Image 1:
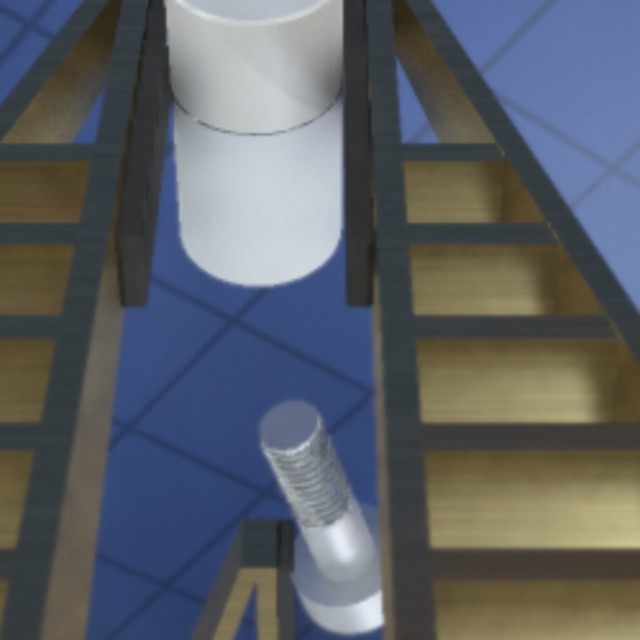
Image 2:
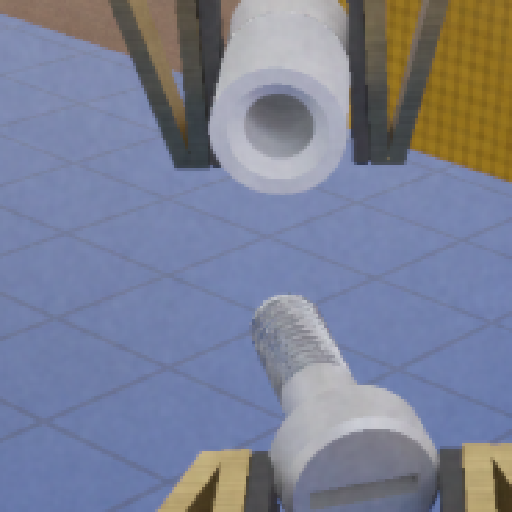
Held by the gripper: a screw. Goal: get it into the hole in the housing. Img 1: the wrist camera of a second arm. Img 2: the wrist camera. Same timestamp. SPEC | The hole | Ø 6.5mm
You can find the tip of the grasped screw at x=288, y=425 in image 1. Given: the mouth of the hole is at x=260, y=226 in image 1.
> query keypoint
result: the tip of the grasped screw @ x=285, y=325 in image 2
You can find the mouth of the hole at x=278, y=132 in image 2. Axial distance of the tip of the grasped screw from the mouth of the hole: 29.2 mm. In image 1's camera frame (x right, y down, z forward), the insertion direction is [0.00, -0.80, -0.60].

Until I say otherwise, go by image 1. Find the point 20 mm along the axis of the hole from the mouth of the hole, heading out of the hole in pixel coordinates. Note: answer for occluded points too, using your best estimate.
x=265, y=395
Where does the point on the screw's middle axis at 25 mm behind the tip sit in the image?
x=358, y=583
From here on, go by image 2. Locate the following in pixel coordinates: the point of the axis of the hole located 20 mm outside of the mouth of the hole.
x=265, y=226
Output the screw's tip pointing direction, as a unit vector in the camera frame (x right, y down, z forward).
[-0.29, -0.50, 0.81]
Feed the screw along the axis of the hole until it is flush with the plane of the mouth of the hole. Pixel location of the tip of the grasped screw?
x=300, y=175
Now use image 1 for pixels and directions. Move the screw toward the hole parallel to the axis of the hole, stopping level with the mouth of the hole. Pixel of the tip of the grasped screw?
x=284, y=188
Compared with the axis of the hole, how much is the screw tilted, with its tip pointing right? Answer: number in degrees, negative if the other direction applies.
-15
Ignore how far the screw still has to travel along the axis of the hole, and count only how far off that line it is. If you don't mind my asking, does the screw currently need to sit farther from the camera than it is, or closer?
closer
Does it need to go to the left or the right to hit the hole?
left
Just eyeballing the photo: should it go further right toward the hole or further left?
It should go further left.
